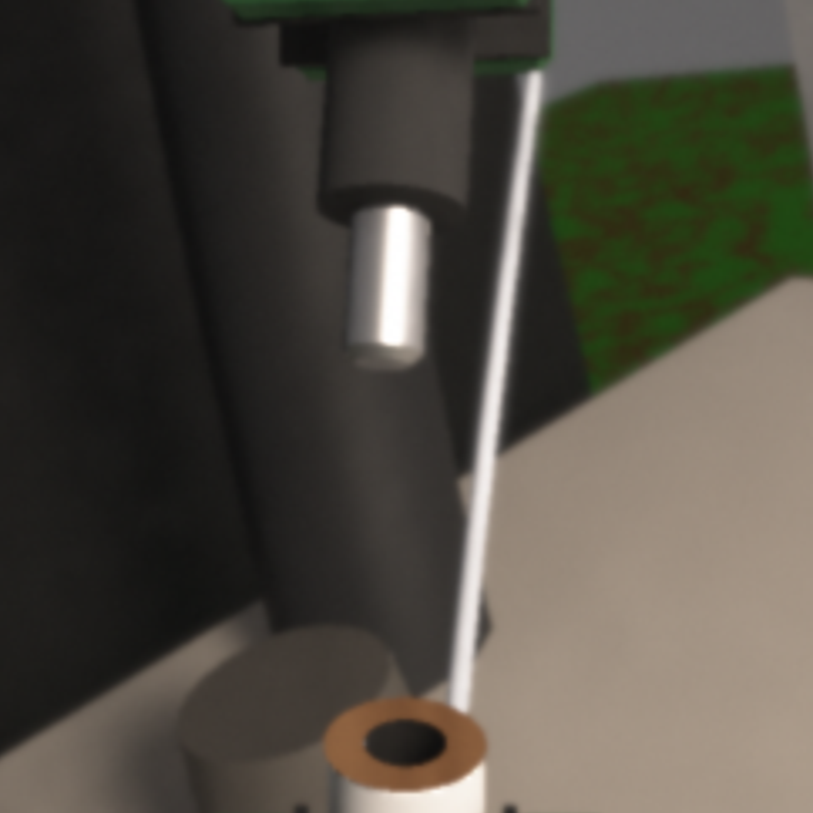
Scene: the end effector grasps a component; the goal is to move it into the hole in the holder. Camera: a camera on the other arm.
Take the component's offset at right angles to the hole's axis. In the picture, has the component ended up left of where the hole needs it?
Yes
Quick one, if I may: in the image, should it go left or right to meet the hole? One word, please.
right
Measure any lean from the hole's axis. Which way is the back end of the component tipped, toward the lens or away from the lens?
Away from the lens
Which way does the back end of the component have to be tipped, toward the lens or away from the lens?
Toward the lens
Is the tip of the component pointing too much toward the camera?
Yes
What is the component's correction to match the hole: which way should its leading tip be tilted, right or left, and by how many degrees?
Right, 3.2 degrees
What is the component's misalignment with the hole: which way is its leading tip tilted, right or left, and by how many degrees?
Left, 3.2 degrees
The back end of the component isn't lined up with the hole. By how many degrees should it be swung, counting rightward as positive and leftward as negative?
-3.2°
